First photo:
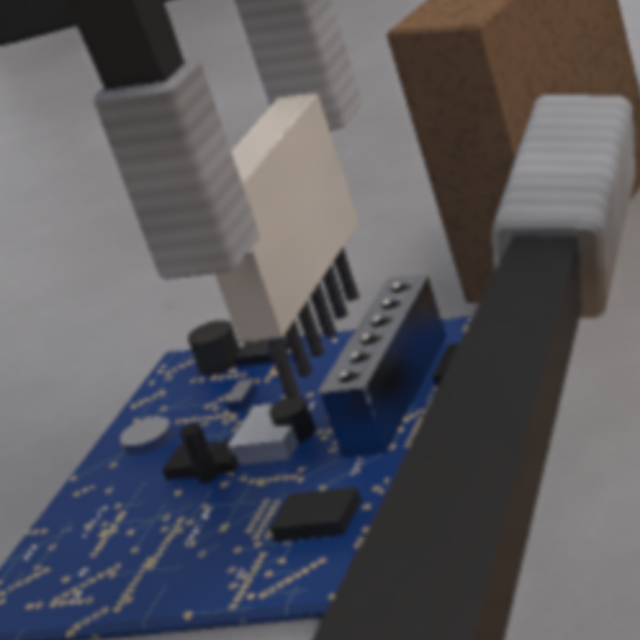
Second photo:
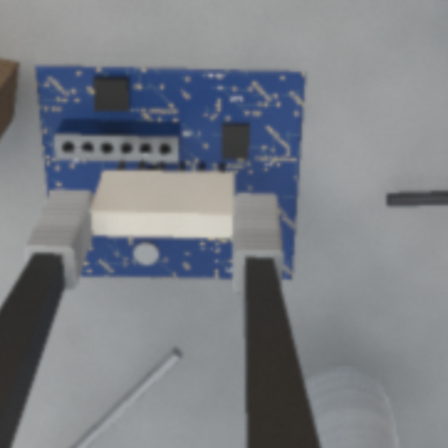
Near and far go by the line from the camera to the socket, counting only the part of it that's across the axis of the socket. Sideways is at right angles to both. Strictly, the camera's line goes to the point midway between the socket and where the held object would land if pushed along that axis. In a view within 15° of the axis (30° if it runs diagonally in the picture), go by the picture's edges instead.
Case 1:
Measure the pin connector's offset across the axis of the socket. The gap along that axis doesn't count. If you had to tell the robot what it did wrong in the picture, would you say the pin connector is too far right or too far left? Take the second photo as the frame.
I'd say it's too far right.
